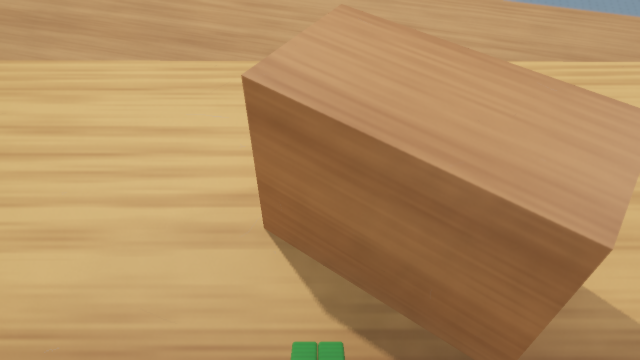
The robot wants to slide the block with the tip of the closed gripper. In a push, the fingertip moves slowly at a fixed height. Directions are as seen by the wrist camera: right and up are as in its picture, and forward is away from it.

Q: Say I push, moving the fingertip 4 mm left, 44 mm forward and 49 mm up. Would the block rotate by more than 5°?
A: Yes

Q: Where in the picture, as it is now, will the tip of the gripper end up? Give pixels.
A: (307, 190)

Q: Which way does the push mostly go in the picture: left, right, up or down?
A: up

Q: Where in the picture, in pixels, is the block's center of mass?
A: (418, 183)

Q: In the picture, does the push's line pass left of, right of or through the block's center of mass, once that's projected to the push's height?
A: Left of it

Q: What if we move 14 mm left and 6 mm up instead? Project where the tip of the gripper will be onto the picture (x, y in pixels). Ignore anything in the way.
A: (271, 333)

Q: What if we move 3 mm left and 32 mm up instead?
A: (306, 247)
